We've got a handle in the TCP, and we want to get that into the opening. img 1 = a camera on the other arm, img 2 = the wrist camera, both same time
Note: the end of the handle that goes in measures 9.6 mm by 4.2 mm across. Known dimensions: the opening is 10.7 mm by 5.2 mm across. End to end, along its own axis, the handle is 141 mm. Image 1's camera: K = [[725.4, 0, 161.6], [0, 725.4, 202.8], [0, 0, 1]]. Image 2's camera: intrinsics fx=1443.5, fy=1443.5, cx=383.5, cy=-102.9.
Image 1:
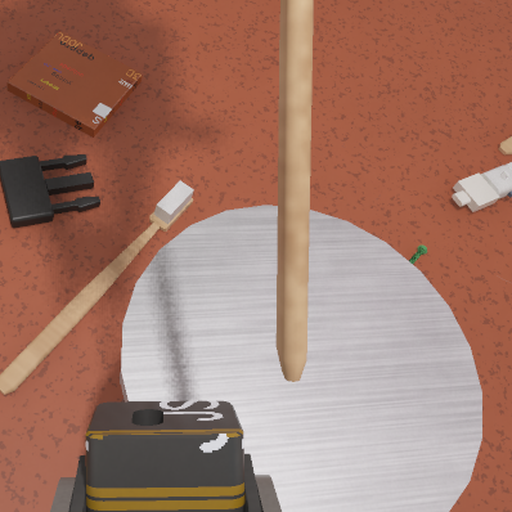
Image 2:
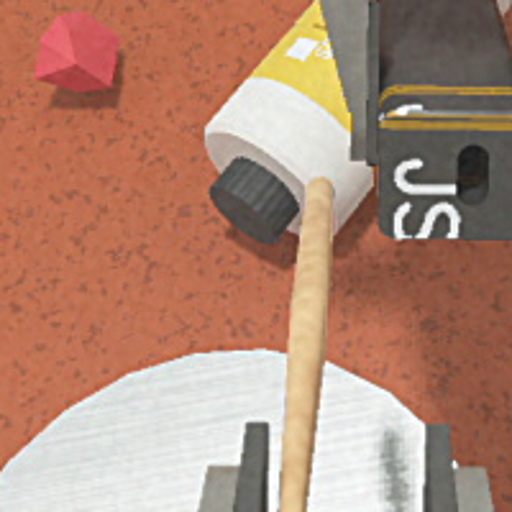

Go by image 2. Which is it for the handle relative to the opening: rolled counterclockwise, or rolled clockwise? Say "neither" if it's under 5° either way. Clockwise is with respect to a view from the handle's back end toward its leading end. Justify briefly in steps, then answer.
Across its leading end, its midline runs from (312, 200) to (328, 201)
Matched to the opening, that would run from (312, 200) to (328, 201)
So it's rolled about 0°
Answer: neither

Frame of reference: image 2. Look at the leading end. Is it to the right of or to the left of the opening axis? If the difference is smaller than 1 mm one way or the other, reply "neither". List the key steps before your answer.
Leading end at (320, 200), opening at (472, 175)
Gap along the axis ≈ 6.3 mm
Pushed straight in, it lands at (321, 183)
Its miss has a component of 151.6 px left
Scale that way ≈ 6.24 px/mm
Offset = 151.6 / 6.24 = 24.3 mm
Answer: left

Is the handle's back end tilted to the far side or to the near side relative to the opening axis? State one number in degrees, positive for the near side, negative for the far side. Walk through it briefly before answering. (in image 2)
Leading end at (320, 200)
50 mm back along its center line: (310, 304)
If it were straight, that would be at (308, 381)
The difference has a component of 72.2 px to the near side
At about 7.38 px/mm, that's 72.2 / 7.38 = 9.8 mm
Its back end leans asin(9.8 / 50) = 11° that way, so its leading end points to the far side
Answer: 11

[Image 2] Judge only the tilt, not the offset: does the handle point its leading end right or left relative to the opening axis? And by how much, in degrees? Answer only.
1° left
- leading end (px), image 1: (290, 374)
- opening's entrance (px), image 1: (147, 417)
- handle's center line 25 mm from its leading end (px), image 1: (292, 230)
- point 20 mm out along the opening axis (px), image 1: (146, 296)
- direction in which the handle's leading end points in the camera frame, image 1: [0.01, 0.99, 0.16]
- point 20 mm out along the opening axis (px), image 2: (482, 233)
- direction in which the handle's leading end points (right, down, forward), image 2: [-0.02, -0.04, 1.00]
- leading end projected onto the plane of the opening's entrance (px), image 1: (291, 412)
